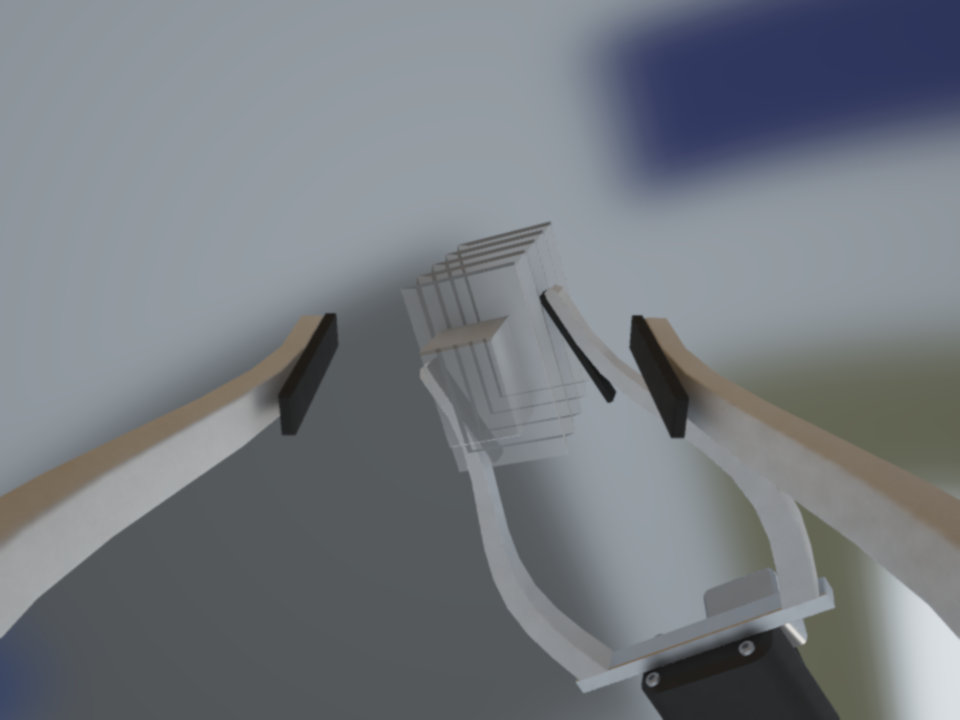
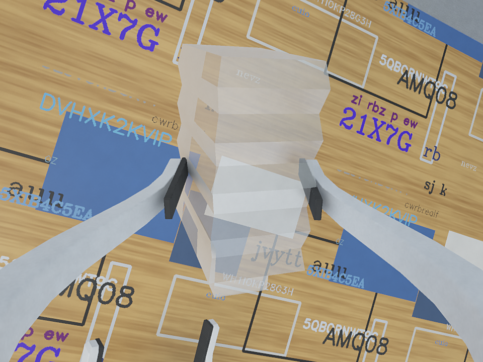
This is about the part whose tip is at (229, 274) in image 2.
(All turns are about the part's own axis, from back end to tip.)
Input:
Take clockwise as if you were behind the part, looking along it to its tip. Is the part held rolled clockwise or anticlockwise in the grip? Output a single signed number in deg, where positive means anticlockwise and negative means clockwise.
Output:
18.9
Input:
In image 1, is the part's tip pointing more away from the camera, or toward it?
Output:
toward
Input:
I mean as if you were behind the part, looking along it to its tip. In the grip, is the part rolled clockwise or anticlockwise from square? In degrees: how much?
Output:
anticlockwise, 18.9°
